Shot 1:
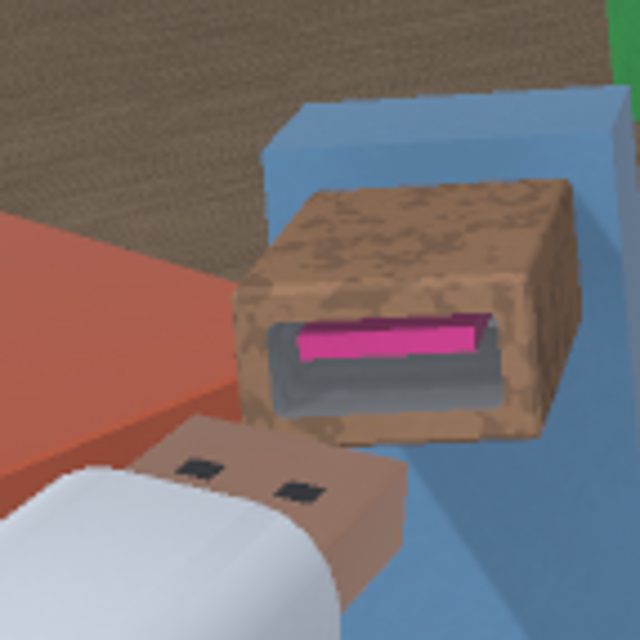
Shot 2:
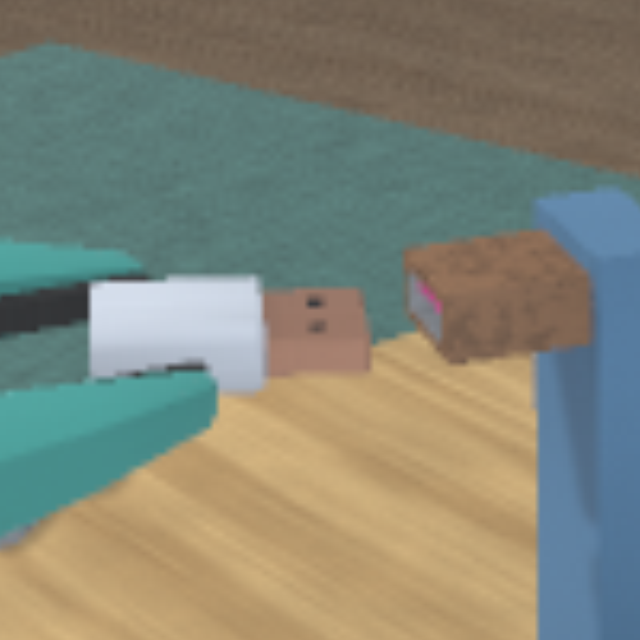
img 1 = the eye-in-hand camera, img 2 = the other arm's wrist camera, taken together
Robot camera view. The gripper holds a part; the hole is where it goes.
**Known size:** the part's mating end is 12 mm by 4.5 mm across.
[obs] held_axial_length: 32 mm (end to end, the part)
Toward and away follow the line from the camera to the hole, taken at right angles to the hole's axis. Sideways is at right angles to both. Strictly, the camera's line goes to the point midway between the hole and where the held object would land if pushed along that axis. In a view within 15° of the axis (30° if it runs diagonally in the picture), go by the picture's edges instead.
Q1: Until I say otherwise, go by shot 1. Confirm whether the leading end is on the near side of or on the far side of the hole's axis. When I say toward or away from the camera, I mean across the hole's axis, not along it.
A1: Far side
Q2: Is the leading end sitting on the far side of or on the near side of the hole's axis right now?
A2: Far side
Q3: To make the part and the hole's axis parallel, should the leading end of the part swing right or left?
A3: Left
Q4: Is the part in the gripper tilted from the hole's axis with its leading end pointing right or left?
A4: Right
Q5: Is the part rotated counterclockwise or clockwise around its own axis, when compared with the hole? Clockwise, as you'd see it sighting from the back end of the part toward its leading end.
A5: Clockwise
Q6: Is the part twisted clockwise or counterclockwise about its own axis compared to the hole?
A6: Clockwise
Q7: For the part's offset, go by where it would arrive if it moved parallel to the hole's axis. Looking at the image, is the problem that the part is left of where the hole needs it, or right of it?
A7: It's left of it.
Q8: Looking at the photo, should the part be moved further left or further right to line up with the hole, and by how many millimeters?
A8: Further right, 1 mm
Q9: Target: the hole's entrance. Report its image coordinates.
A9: (384, 365)
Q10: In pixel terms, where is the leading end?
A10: (297, 479)
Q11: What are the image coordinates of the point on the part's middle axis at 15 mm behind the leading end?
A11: (149, 616)
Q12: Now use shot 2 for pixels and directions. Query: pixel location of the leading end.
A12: (365, 329)
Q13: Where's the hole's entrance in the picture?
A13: (425, 306)
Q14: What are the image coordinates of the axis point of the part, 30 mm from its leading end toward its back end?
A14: (104, 339)
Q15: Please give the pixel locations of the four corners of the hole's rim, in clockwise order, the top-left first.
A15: (408, 267), (441, 304), (442, 346), (409, 307)
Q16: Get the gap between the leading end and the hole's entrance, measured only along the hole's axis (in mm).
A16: 6 mm
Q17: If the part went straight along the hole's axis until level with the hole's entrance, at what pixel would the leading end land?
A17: (417, 321)
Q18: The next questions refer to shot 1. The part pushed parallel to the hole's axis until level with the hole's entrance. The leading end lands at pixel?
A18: (327, 428)
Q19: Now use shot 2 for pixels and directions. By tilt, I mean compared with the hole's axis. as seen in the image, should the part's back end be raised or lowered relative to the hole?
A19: it should be lowered.
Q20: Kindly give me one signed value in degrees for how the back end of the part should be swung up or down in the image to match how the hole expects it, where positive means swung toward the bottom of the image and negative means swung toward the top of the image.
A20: +6°
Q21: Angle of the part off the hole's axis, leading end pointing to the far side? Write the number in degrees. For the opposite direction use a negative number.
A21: -9
